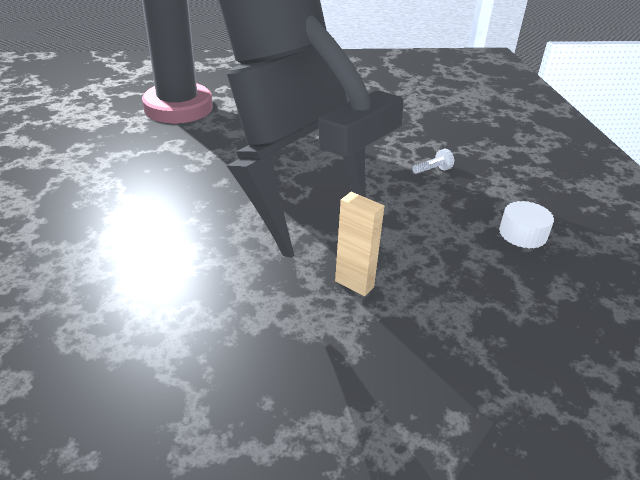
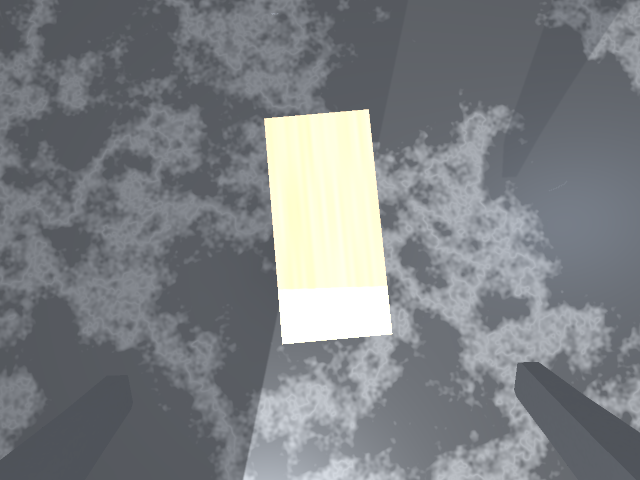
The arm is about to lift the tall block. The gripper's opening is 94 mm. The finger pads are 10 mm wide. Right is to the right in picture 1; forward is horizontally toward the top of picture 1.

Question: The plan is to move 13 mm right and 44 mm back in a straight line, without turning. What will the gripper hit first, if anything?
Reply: Nothing
